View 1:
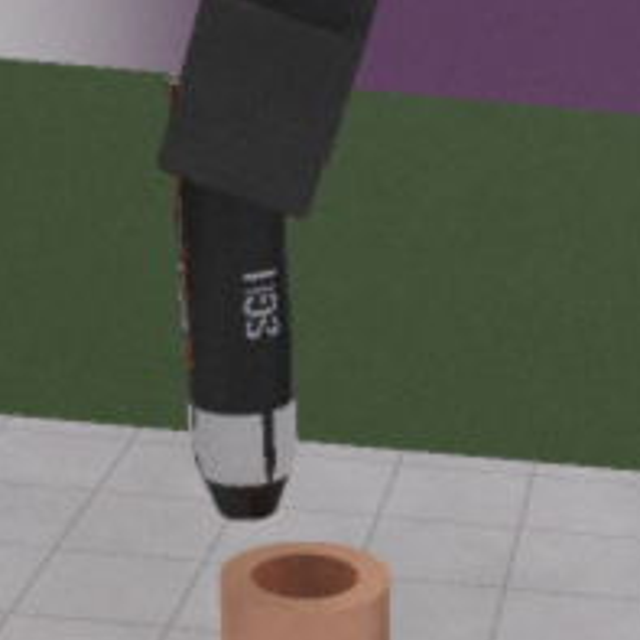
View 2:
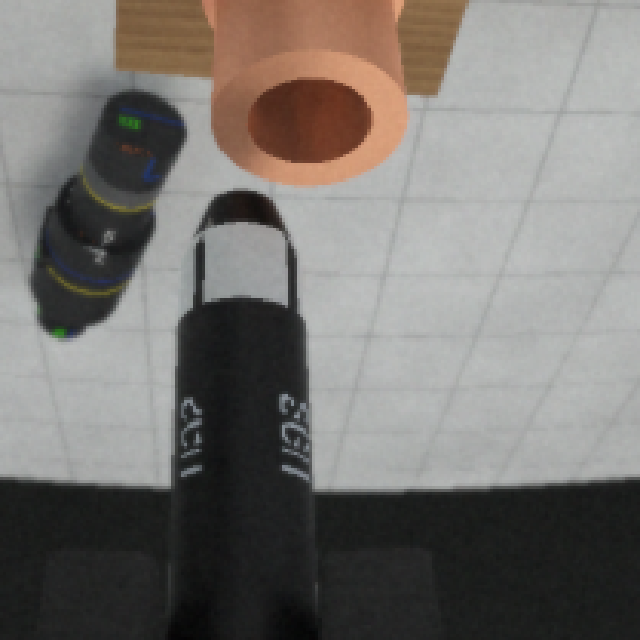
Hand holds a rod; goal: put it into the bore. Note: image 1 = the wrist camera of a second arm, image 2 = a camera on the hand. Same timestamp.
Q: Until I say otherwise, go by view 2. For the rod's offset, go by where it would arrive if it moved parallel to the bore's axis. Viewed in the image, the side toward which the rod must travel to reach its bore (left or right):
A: Right

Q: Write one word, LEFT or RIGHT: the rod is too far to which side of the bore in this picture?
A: LEFT

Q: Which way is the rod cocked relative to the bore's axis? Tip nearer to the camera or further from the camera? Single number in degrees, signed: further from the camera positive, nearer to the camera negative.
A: -2

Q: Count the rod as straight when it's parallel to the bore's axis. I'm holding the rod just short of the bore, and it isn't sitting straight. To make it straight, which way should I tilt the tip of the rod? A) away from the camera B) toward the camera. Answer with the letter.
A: A

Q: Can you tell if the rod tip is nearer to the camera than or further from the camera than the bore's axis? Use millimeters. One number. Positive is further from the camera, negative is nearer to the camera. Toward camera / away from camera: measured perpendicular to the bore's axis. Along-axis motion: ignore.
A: 8.6

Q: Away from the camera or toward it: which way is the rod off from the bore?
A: away
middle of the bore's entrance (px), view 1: [305, 575]
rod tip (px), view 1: [247, 509]
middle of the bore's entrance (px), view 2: [309, 122]
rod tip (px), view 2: [241, 209]
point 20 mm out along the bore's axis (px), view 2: [316, 268]
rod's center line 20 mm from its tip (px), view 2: [241, 364]
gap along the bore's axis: 5.5 mm
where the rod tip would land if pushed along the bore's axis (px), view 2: [242, 173]
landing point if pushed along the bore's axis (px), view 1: [248, 547]
